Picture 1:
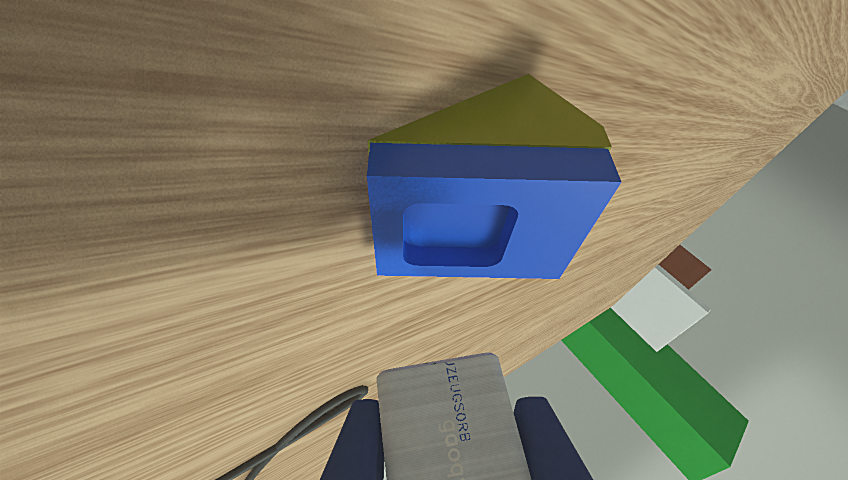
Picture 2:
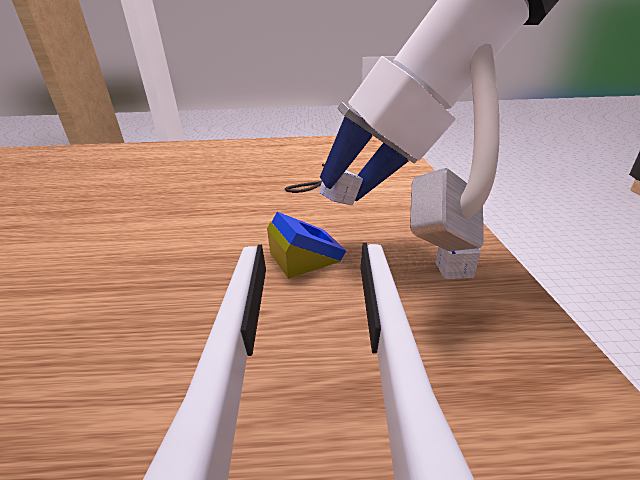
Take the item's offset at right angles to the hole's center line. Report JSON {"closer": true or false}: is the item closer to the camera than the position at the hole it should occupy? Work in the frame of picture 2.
{"closer": false}
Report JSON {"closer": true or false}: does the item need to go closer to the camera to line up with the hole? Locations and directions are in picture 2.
{"closer": true}
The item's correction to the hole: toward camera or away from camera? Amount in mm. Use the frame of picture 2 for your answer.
Toward camera, 8 mm.
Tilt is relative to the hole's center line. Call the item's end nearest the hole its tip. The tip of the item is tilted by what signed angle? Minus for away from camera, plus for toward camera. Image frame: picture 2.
-4°
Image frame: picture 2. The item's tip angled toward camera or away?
away
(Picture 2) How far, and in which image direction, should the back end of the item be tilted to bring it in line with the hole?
9° to the right
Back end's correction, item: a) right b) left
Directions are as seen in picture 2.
a
